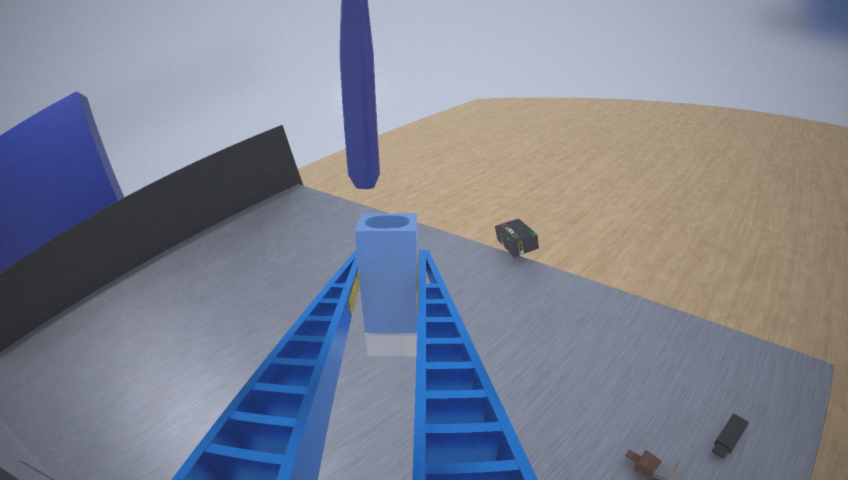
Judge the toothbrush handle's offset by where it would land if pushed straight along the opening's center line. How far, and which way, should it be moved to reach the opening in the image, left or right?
5.9 mm right
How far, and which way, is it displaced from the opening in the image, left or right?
5.9 mm left
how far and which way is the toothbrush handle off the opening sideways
5.9 mm left
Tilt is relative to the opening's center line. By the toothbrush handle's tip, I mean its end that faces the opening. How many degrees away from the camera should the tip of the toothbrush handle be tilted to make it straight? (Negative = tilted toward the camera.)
2°
